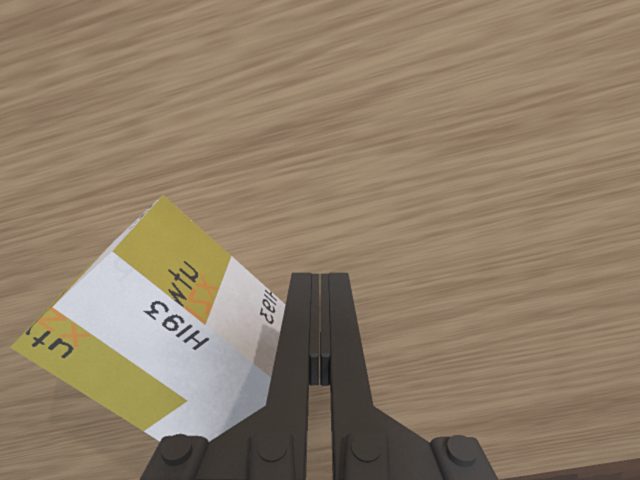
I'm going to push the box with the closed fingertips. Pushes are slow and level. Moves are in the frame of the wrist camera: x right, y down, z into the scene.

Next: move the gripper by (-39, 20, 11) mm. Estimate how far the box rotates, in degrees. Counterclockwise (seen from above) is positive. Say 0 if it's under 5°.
0
